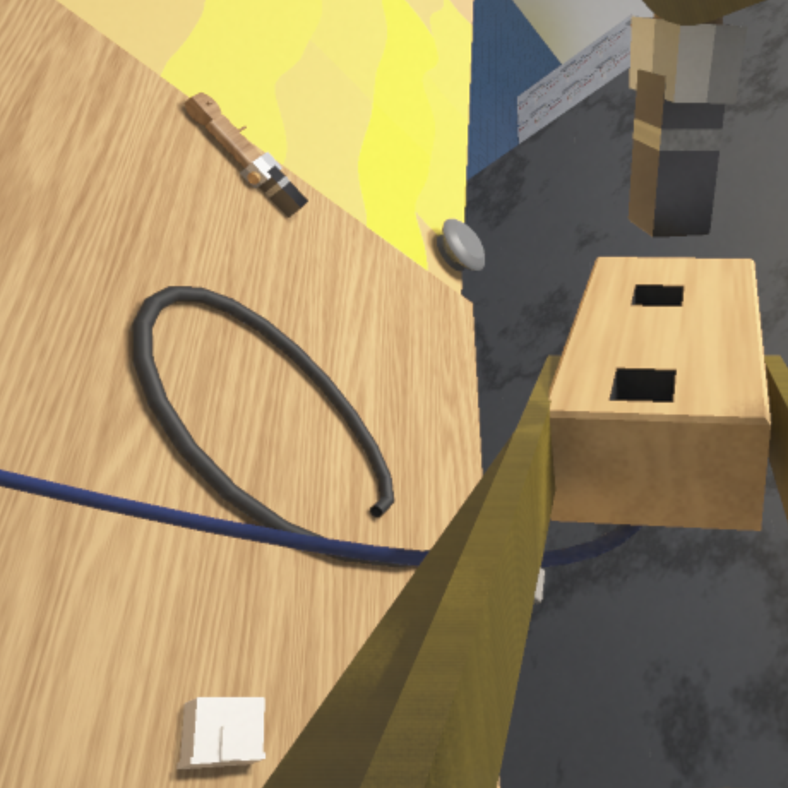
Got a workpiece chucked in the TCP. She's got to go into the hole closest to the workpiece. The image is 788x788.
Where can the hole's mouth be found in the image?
[643, 384]
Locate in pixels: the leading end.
[668, 227]
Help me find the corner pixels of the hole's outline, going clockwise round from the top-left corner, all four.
[616, 367], [676, 369], [673, 402], [608, 400]
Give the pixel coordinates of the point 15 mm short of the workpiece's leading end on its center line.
[676, 131]
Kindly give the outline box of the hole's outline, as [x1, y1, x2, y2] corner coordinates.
[608, 367, 676, 402]
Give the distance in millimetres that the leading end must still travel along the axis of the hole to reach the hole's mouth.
28.9 mm
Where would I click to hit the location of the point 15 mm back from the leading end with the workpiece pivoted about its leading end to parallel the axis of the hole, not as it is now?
[668, 132]
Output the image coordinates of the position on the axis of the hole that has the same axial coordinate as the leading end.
[640, 232]
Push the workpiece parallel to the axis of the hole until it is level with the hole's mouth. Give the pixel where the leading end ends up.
[667, 379]
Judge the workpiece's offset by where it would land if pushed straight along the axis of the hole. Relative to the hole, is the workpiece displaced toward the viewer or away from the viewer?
Away from the viewer
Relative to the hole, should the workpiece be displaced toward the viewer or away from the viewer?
Toward the viewer
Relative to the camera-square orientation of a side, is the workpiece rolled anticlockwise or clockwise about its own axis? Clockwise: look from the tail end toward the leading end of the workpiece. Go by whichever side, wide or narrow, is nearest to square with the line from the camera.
Anticlockwise
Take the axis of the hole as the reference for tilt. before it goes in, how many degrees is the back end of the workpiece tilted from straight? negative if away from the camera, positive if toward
-5°
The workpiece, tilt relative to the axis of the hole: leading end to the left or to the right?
Left
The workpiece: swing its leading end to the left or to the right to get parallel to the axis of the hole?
Right
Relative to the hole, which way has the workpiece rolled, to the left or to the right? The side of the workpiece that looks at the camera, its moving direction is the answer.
Right
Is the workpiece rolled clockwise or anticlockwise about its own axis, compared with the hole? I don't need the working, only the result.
Anticlockwise
